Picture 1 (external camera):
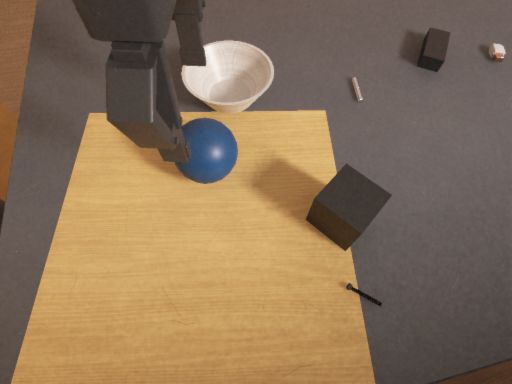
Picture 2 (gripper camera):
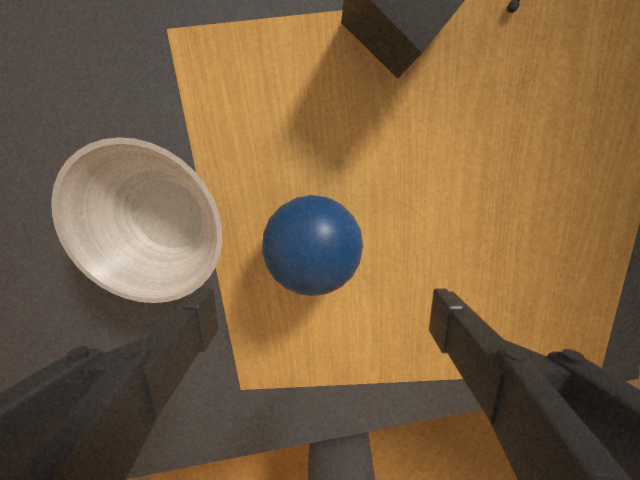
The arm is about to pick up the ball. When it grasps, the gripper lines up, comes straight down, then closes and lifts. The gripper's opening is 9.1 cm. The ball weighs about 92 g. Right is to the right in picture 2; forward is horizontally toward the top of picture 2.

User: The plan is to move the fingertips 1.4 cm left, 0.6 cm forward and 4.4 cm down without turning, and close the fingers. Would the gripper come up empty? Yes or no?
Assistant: Yes
